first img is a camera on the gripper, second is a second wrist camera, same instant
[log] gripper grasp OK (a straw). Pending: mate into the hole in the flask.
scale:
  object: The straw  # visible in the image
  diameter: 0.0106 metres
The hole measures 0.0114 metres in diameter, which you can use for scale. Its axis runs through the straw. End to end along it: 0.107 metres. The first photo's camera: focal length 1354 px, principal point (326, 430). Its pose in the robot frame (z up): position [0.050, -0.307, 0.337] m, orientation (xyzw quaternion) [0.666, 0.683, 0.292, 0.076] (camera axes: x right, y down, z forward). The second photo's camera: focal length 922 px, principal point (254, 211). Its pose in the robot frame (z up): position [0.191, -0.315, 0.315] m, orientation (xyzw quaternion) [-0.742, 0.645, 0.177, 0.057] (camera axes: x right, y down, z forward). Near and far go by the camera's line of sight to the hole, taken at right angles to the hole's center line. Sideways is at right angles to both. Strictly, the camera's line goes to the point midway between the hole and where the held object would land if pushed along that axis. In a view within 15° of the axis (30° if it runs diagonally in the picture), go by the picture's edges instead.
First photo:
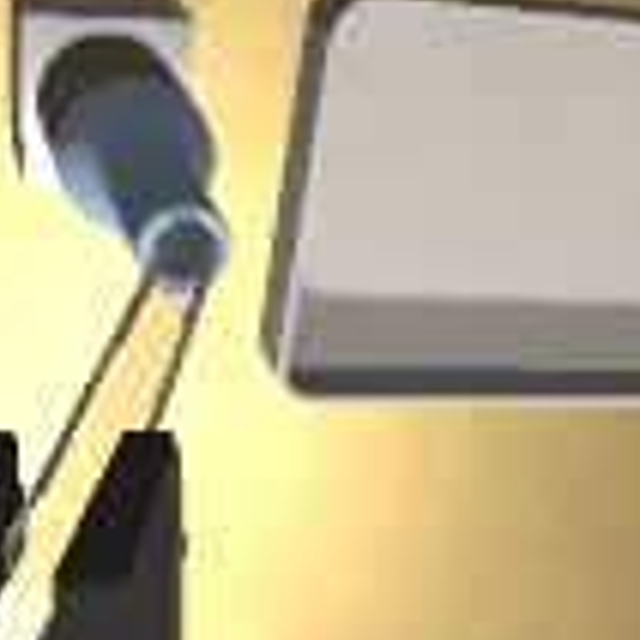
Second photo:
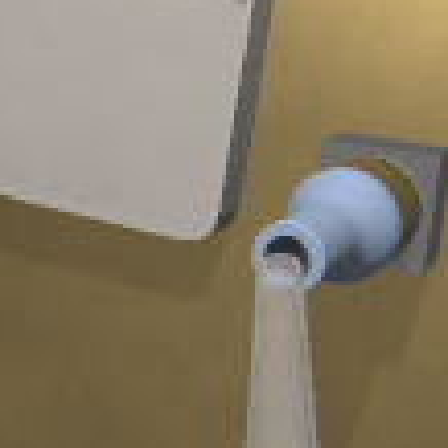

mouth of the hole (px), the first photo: (184, 250)
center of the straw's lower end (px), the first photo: (190, 252)
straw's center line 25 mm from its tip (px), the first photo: (170, 297)
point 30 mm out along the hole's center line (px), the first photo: (222, 323)
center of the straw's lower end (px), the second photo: (279, 274)
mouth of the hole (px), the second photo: (286, 260)
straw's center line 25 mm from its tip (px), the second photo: (279, 318)
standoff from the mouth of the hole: 5.7 mm
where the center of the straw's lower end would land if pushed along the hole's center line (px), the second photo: (287, 269)
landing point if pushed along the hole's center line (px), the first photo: (183, 239)

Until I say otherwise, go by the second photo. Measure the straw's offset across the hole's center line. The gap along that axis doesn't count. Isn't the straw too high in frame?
No

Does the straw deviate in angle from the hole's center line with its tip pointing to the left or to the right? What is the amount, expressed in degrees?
left, 18.2°

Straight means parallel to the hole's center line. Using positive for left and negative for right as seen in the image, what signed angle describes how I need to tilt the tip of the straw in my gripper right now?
-18.2°

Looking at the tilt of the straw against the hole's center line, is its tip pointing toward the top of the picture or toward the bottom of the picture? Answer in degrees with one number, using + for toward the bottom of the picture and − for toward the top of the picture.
-7.5
